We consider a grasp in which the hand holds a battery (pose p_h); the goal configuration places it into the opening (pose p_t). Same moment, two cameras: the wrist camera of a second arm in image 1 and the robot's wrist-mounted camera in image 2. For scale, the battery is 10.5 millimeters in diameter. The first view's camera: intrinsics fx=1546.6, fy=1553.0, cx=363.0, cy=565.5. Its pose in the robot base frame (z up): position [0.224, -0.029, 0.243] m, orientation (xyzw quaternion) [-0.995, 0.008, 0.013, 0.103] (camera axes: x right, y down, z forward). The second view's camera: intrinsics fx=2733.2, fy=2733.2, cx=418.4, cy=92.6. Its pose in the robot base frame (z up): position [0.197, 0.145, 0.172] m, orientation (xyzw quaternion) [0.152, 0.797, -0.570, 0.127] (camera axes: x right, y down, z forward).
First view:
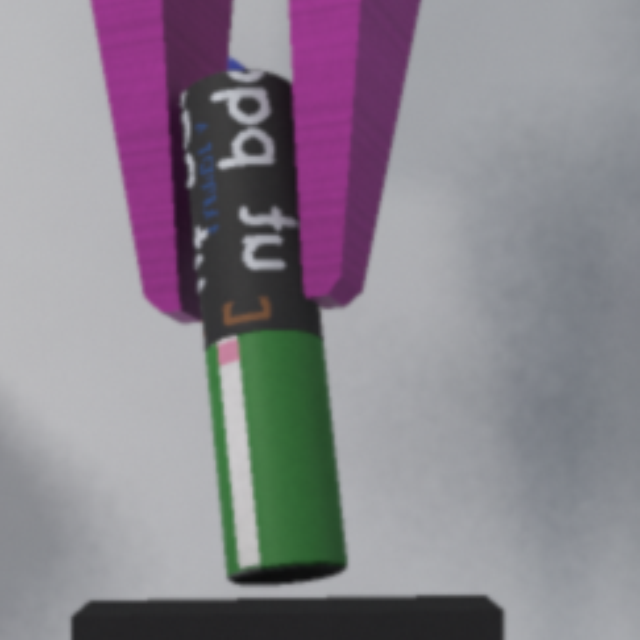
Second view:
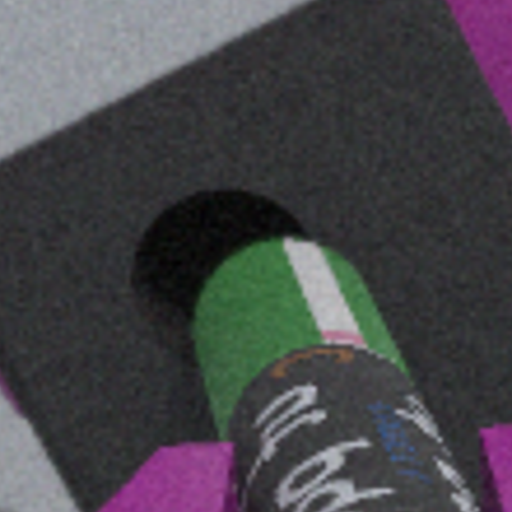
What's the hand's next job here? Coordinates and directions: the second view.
Tilt the battery's back end 7° left and 3° up in the image, pivoting on its tip. Shift the battery 3.4 mm left and 2.1 mm up in the image. Then push it straight in.

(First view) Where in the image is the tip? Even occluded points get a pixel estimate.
(288,576)

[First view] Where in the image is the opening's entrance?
(312,600)

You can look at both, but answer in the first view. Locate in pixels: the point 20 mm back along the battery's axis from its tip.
(265,351)

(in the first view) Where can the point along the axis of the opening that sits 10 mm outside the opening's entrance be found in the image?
(311,481)

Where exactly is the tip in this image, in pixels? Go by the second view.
(283,324)

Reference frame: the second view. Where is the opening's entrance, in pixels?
(225,280)

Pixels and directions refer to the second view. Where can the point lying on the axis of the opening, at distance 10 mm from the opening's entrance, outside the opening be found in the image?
(220,323)

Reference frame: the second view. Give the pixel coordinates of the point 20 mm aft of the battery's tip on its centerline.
(327,439)

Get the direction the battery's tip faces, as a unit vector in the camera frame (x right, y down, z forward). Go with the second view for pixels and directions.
[-0.16, -0.21, 0.96]

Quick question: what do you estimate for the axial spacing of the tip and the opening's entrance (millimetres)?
2.2

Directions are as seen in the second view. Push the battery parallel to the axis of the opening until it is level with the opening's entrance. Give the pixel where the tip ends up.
(283,315)

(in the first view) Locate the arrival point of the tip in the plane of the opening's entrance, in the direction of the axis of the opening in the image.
(288,602)
